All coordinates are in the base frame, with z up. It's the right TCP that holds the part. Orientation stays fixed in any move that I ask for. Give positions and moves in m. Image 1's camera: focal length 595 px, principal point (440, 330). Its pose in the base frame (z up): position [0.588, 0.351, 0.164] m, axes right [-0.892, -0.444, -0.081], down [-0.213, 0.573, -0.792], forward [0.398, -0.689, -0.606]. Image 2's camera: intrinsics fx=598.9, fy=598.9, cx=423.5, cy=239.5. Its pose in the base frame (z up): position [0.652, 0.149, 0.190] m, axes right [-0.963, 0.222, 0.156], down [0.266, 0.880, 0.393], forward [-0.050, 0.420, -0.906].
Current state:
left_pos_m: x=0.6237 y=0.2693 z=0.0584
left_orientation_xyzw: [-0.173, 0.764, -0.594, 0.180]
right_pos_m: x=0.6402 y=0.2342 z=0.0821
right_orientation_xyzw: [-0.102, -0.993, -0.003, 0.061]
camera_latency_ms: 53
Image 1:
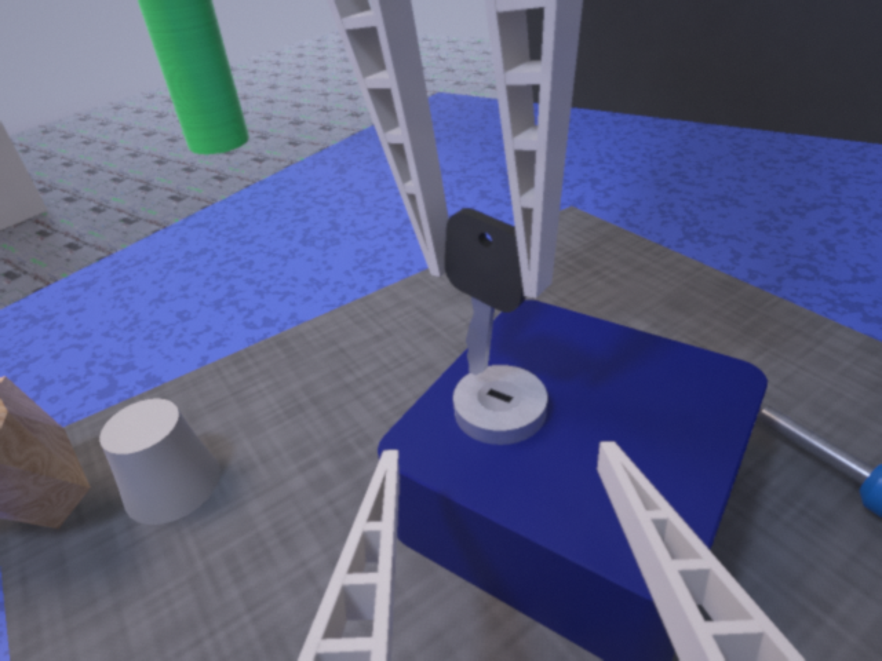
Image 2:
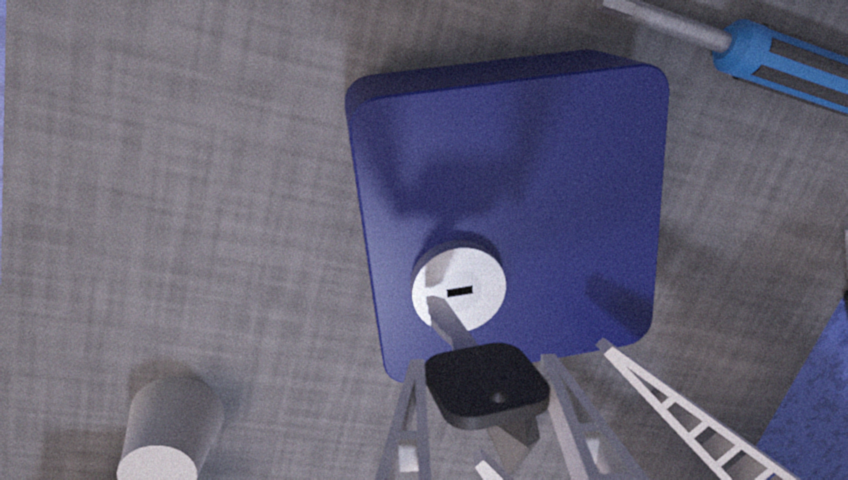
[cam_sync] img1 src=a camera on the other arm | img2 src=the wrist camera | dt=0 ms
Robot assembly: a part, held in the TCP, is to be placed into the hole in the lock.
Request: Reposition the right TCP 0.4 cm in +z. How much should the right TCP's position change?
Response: x=0.0000 y=0.0000 z=0.0040
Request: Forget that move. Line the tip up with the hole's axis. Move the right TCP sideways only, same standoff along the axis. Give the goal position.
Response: x=0.6311 y=0.2370 z=0.0821
